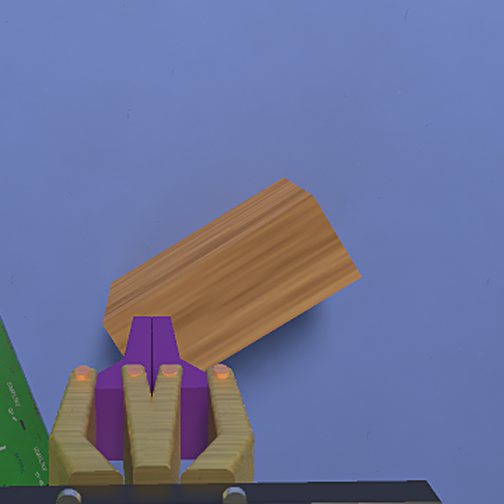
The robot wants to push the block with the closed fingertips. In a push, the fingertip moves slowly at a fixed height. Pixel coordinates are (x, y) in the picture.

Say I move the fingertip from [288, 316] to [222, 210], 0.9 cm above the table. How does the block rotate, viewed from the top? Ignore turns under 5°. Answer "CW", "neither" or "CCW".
CCW
